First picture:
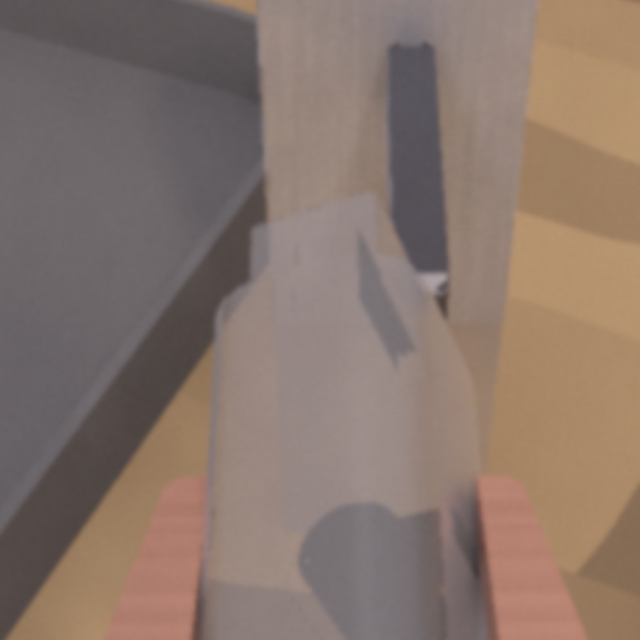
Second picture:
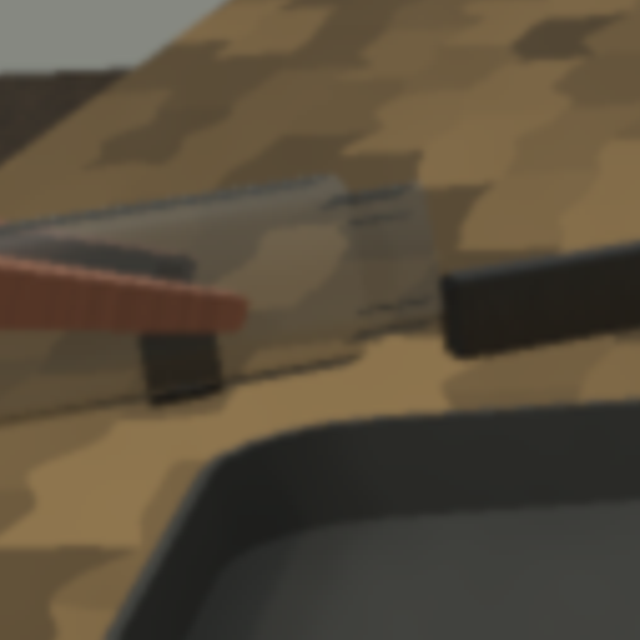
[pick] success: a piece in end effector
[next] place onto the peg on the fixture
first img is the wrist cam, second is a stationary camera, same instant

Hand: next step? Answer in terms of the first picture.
Turn the piece 21° clockwise, as seen from its tail end. Move the piece 7.5 mm right and 7.5 mm away from the camera. Then push it straight on.
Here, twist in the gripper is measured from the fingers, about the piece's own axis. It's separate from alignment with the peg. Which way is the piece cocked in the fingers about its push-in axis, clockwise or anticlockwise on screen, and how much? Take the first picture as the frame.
anticlockwise, 21°
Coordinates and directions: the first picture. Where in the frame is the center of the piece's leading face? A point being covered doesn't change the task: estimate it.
(346, 274)
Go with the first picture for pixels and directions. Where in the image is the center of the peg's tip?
(421, 323)
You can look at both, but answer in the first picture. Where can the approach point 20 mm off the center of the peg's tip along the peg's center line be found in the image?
(428, 470)
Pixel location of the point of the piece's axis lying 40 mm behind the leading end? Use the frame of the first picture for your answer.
(350, 598)
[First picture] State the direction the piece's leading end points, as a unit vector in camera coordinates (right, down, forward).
[0.00, -0.79, 0.62]
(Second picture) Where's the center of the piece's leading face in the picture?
(421, 256)
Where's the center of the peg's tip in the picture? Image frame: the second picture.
(444, 318)
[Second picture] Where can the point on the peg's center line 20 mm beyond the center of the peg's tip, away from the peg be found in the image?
(300, 344)
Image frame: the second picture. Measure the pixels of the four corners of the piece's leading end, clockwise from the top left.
(397, 198), (423, 180), (447, 315), (420, 330)
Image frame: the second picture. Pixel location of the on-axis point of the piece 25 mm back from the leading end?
(242, 286)
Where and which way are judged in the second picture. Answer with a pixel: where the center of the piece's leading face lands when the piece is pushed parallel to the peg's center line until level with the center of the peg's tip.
(423, 255)
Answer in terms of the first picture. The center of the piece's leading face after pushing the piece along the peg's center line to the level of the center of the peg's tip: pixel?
(346, 272)
